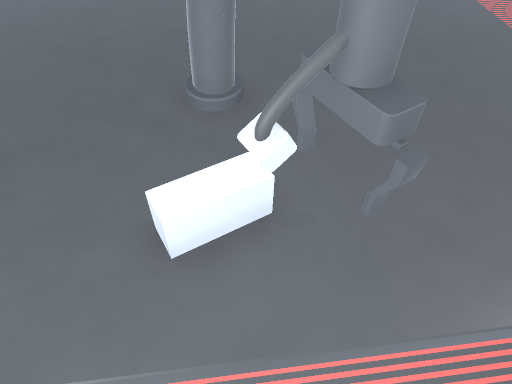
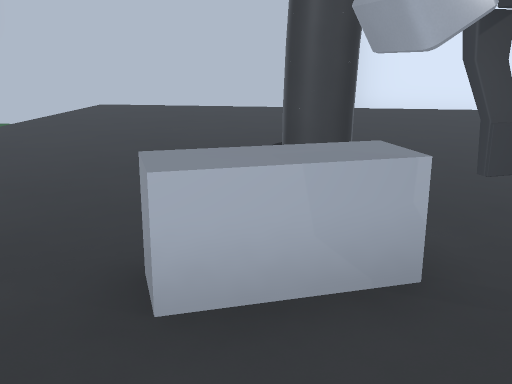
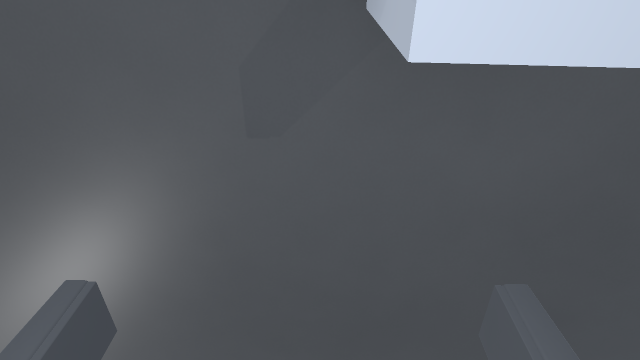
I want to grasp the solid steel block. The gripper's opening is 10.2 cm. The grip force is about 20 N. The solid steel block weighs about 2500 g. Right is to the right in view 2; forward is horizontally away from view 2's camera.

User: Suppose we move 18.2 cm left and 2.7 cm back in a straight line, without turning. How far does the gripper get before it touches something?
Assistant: About 6.0 cm
